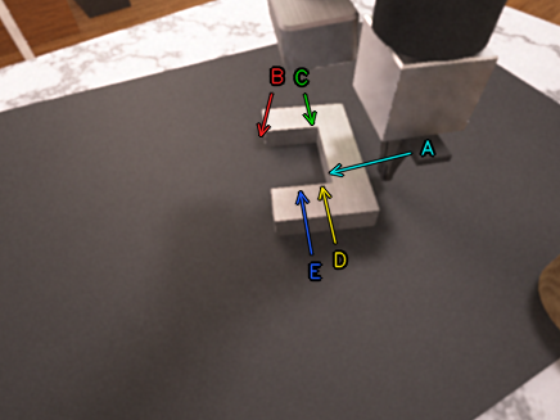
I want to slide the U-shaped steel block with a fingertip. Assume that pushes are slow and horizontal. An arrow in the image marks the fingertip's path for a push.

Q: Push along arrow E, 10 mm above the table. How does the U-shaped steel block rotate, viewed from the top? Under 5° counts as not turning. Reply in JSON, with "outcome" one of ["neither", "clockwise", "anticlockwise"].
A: {"outcome": "clockwise"}
